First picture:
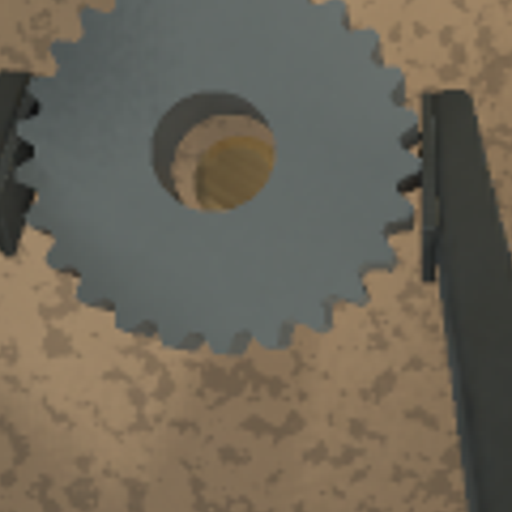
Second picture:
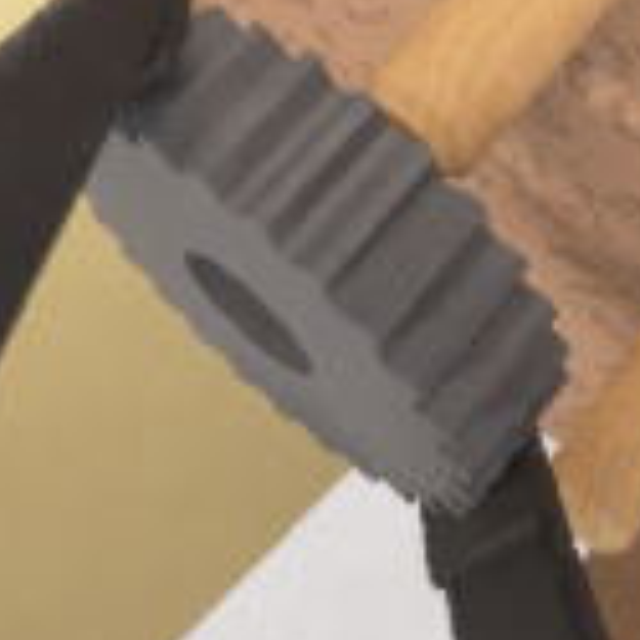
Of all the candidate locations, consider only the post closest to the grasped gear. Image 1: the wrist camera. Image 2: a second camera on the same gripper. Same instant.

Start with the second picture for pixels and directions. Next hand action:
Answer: It's lined up and straight, so slide it straight on.
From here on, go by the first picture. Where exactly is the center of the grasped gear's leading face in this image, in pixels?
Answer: (230, 169)
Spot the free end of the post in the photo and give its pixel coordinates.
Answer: (238, 179)
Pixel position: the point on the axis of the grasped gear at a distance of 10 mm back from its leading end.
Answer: (215, 153)
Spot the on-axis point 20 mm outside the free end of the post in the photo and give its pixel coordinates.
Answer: (209, 148)
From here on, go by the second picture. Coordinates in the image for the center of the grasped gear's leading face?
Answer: (345, 203)
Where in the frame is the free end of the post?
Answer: (401, 142)
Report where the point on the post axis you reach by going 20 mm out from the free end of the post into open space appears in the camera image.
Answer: (238, 326)
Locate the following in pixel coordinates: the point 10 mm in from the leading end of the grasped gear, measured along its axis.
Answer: (262, 296)
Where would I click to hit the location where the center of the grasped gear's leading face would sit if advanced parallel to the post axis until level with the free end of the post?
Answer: (400, 141)
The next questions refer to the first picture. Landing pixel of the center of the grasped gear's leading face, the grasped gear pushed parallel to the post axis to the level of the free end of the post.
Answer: (239, 179)
